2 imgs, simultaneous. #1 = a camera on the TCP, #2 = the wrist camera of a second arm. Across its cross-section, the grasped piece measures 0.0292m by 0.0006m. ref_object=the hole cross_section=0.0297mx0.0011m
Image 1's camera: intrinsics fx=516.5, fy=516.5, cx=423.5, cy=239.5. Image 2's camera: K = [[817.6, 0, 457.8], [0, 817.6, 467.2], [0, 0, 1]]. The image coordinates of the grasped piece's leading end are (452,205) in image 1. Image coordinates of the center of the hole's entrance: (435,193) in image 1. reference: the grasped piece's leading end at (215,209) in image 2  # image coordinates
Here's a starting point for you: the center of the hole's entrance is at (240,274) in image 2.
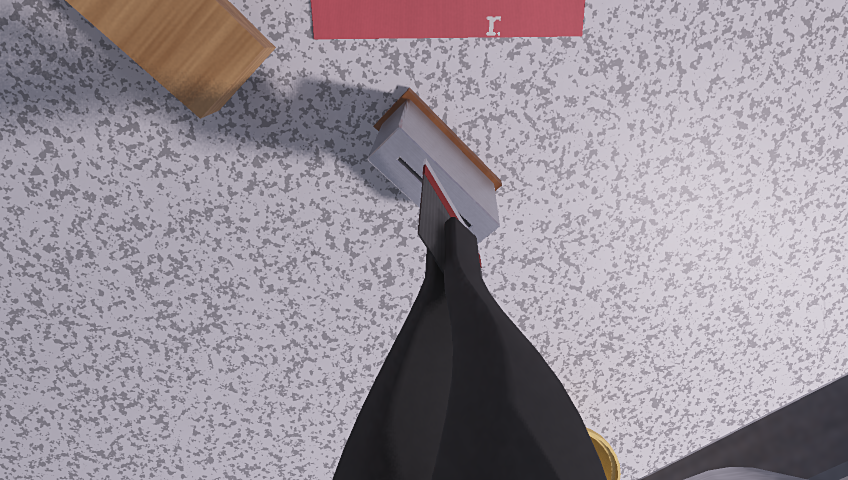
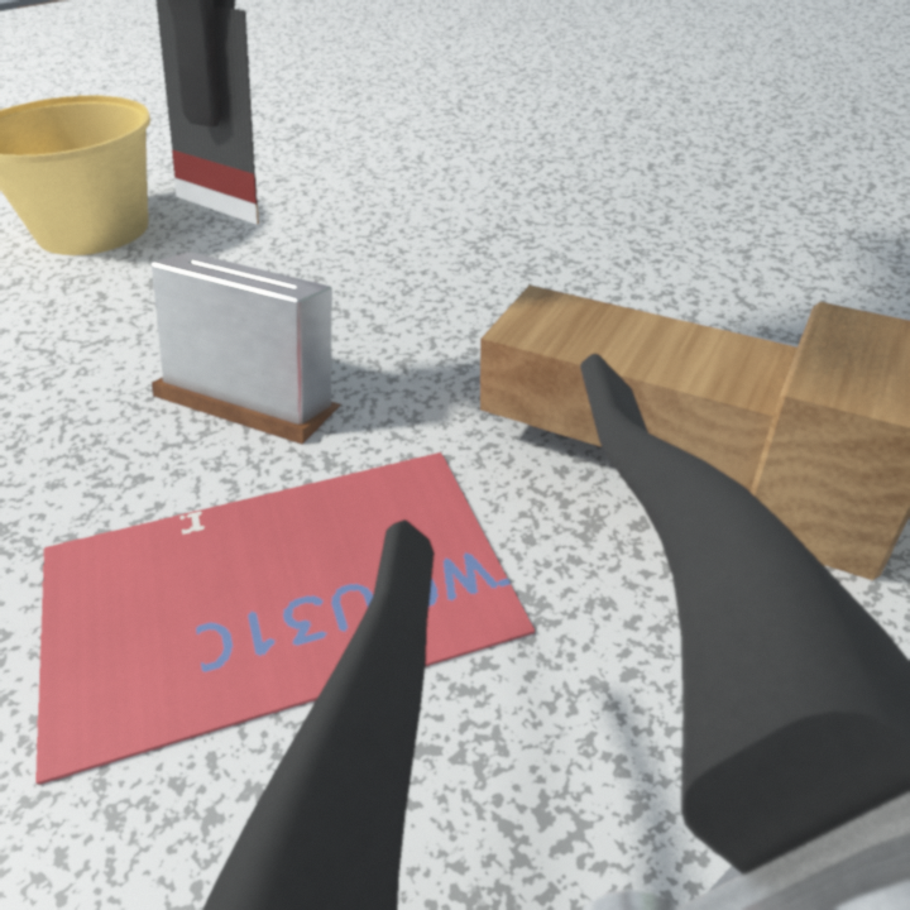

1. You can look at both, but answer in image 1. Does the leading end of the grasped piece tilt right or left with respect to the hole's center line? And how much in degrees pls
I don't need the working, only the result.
1° left

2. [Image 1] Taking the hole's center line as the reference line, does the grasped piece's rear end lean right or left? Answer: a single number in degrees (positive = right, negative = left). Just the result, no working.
1

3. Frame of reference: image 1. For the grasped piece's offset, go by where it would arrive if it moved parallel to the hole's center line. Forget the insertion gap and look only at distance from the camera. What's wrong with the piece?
Too close to the camera.

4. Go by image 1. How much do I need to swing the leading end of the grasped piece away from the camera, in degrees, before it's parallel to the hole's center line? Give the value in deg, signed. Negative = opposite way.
-1

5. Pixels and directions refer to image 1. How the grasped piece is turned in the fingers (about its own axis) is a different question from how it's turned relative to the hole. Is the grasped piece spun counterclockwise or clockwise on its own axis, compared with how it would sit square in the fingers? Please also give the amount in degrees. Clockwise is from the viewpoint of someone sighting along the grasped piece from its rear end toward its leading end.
15° clockwise

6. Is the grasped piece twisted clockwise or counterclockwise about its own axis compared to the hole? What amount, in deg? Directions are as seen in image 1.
15° clockwise

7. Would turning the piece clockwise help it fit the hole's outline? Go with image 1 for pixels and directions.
No.
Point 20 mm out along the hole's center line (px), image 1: (432,226)
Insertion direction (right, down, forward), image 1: [0.06, -0.50, 0.87]
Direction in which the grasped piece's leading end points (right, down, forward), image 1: [0.03, -0.49, 0.87]
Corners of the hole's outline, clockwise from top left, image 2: (189,262), (192,261), (294,286), (291,287)
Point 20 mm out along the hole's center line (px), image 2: (236,185)
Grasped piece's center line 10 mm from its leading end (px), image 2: (211,161)
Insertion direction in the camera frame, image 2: [-0.09, 0.87, 0.49]
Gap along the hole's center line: 15.6 mm
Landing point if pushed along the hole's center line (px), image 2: (219,280)
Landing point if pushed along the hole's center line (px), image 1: (453,181)

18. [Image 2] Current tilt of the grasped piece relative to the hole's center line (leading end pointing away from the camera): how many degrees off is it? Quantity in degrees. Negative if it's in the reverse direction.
1
